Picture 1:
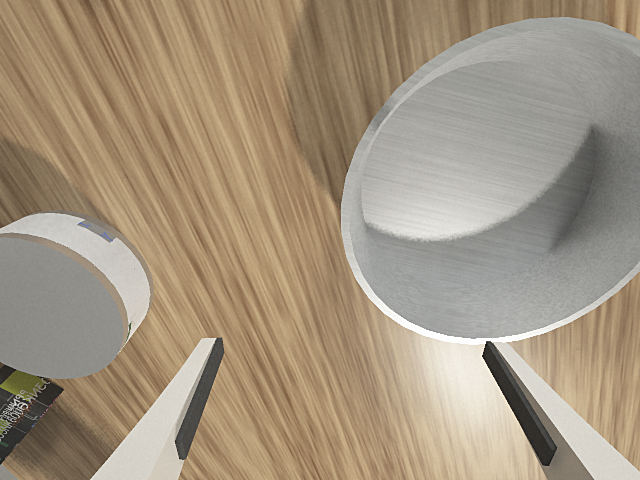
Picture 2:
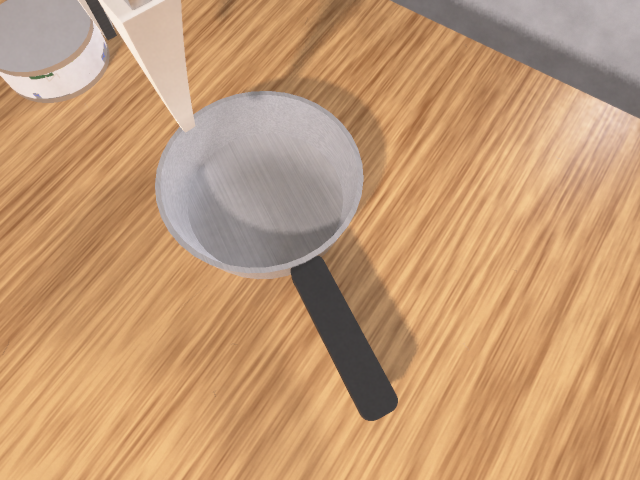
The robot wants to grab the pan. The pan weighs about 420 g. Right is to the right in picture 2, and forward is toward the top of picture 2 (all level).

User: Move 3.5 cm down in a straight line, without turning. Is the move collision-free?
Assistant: Yes.
